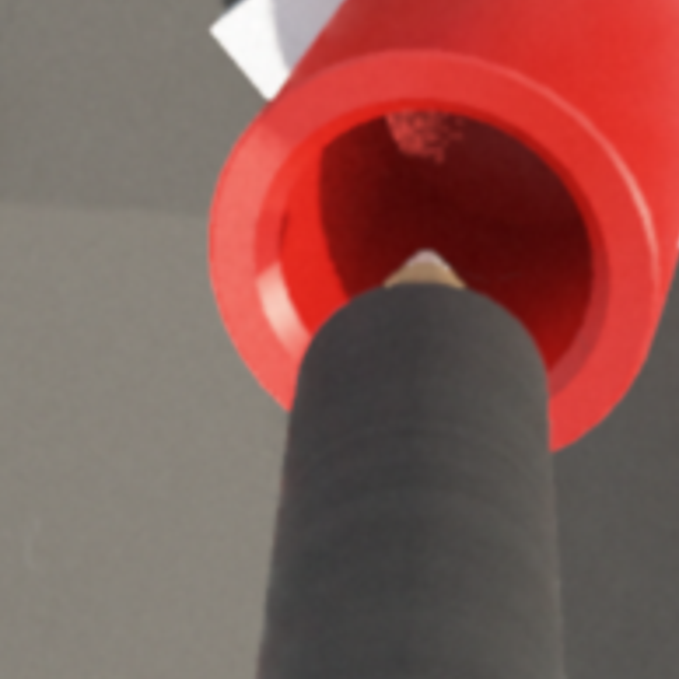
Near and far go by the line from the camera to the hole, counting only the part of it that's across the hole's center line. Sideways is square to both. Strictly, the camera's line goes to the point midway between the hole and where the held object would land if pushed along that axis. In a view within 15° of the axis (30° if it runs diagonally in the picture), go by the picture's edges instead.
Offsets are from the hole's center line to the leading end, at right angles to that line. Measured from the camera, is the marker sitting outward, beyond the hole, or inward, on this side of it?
Inward
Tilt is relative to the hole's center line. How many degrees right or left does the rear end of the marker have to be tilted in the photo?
10° left.
